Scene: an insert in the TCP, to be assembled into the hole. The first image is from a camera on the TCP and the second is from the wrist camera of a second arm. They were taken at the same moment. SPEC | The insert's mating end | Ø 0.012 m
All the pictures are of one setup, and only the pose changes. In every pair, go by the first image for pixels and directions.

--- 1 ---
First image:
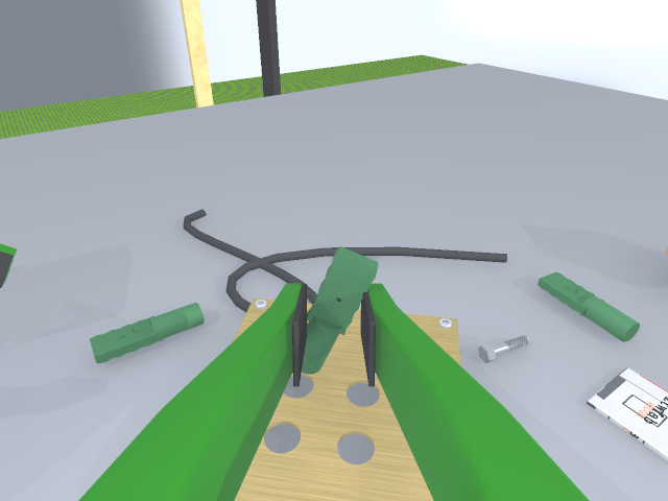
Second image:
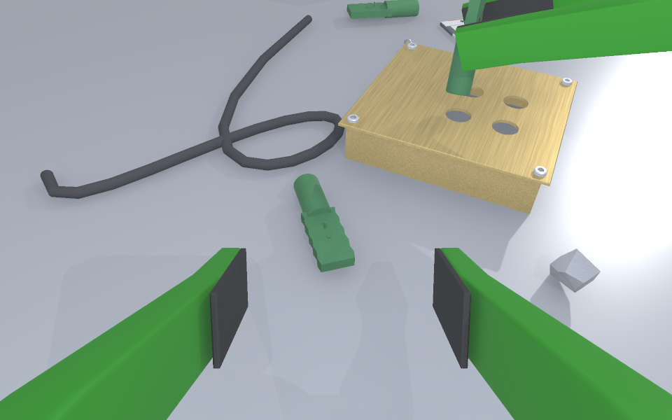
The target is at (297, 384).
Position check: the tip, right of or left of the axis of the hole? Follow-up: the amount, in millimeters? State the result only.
4.1 mm right

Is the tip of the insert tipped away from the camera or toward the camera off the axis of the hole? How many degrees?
3 degrees away

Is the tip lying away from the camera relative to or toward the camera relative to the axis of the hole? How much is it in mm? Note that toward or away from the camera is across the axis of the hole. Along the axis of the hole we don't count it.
2.2 mm away
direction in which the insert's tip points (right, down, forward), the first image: [-0.36, 0.78, 0.51]

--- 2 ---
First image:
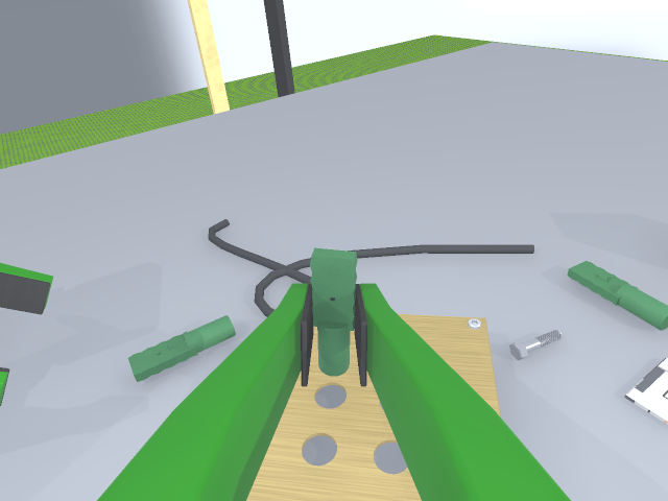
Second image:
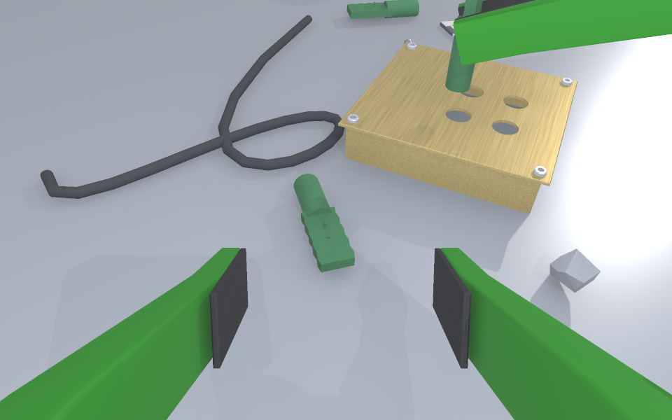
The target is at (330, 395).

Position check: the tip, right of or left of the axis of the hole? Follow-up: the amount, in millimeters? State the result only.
2.8 mm right

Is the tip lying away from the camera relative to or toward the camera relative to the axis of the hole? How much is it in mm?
3.0 mm away
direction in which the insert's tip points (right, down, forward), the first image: [0.00, 0.84, 0.55]

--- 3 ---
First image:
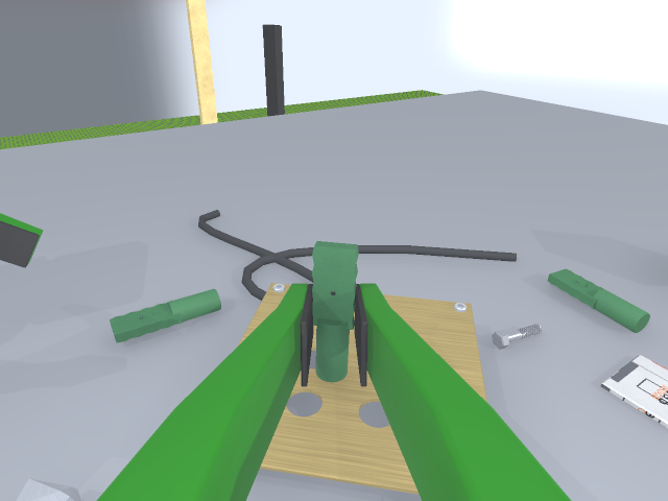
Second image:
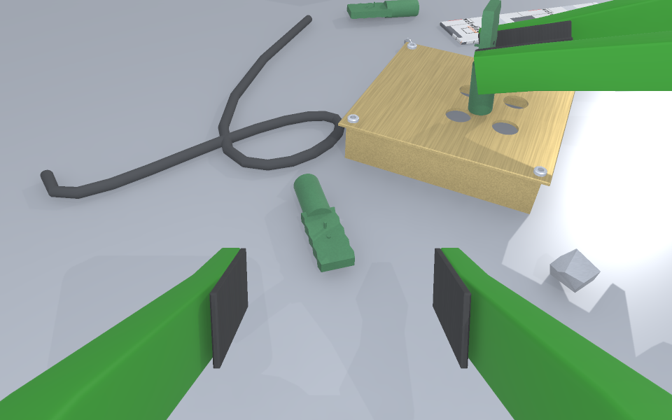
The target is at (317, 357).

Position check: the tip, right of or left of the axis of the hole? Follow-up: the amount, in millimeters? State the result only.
5.5 mm right

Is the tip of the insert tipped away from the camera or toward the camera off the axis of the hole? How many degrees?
6 degrees toward

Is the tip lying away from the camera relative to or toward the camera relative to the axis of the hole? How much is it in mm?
10.0 mm toward
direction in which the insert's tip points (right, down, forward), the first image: [-0.03, 0.92, 0.38]

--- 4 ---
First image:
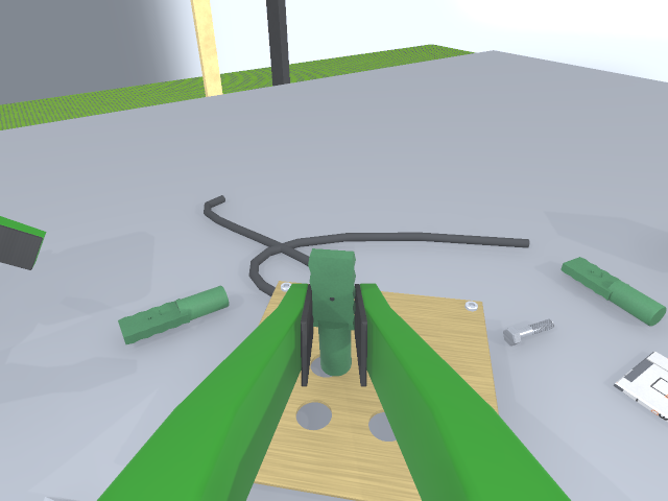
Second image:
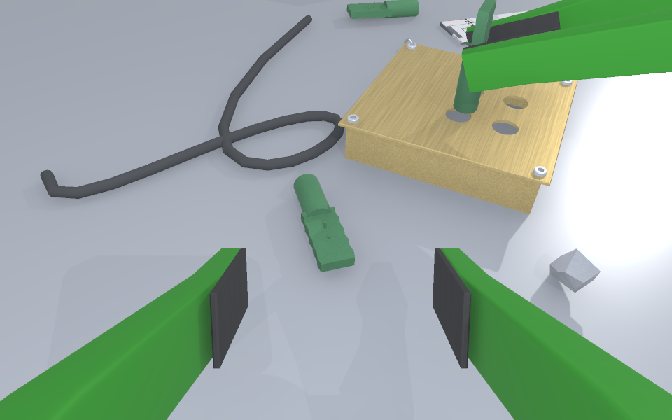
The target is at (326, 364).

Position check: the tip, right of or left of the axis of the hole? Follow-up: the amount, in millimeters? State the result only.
3.8 mm right

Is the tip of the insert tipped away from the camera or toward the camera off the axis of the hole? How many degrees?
0 degrees

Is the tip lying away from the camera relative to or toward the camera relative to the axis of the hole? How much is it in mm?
2.6 mm toward
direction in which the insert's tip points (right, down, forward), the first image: [0.03, 0.83, 0.55]

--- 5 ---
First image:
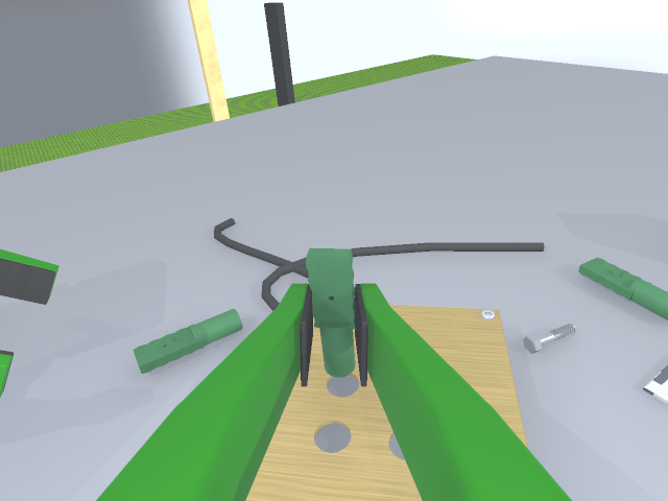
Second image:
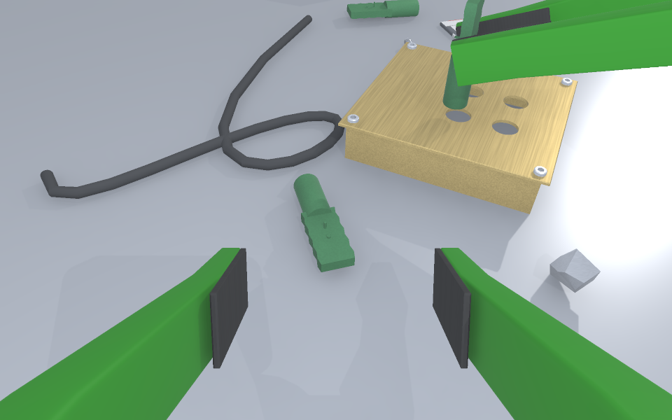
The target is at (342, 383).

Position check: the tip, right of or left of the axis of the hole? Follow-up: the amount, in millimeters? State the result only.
0.4 mm left

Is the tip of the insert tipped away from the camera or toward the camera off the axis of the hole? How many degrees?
0 degrees

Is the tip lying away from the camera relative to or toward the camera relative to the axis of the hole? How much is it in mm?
2.9 mm away
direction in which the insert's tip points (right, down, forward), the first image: [0.08, 0.85, 0.52]
